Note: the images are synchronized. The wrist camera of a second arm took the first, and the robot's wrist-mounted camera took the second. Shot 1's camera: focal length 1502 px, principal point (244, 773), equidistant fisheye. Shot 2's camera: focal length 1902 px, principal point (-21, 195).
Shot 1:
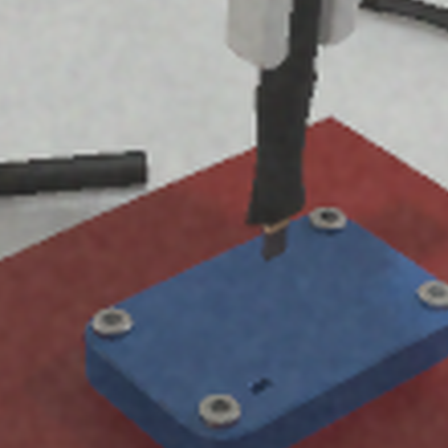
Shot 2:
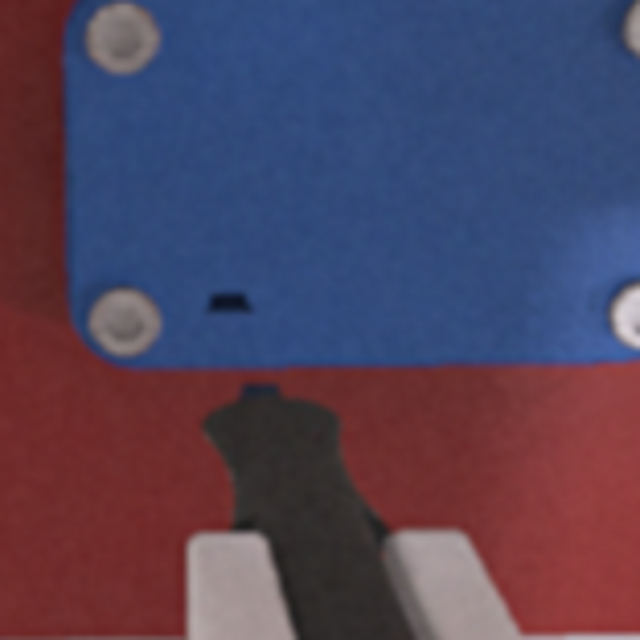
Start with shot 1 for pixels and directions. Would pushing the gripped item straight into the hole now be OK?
Yes. It's lined up and straight, so slide it straight in.

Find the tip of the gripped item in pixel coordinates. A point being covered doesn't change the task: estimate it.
(272, 254)

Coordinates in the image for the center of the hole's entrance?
(261, 385)

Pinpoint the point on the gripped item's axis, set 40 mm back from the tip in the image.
(291, 24)

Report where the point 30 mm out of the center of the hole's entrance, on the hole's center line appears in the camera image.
(273, 238)

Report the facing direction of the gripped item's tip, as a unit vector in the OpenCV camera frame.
[-0.05, 0.55, 0.84]

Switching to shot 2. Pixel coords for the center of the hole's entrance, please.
(228, 303)

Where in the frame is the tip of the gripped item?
(259, 392)

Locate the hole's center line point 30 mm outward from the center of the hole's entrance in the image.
(264, 404)

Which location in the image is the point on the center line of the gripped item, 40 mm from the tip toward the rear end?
(331, 595)

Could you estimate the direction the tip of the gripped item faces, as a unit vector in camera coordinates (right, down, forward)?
[0.03, -0.22, 0.97]

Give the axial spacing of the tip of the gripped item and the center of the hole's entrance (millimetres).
27 mm

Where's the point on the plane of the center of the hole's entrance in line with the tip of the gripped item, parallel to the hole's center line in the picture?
(228, 303)

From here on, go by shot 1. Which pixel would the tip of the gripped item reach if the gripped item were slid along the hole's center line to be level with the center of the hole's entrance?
(261, 385)
